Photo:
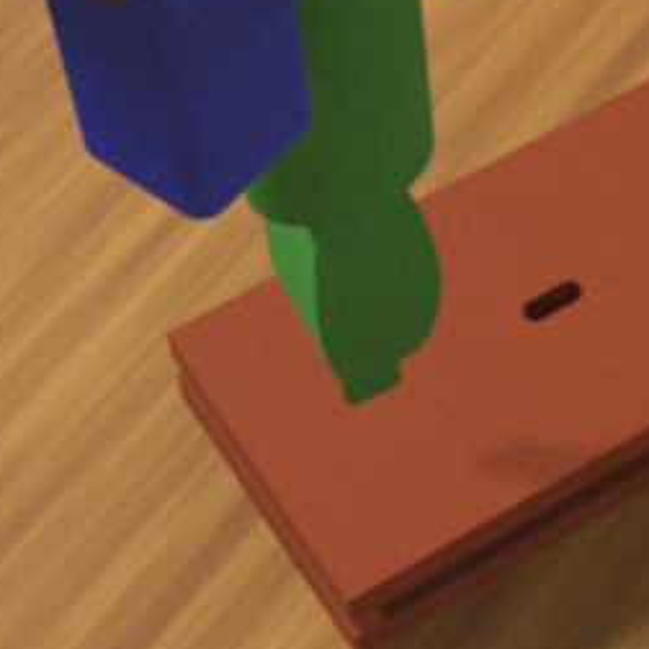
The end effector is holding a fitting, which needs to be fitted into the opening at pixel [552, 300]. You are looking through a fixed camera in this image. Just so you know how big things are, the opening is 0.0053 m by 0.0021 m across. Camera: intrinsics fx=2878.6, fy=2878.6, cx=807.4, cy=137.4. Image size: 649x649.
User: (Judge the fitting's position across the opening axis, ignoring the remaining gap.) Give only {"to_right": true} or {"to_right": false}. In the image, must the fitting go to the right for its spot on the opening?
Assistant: {"to_right": true}

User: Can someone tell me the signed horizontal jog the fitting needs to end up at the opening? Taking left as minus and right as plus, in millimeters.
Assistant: +14 mm

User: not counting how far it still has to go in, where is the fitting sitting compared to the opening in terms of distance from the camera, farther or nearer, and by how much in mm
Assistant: nearer, 10 mm

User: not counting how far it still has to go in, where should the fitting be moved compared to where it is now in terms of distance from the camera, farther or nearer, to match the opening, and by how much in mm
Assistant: farther, 10 mm
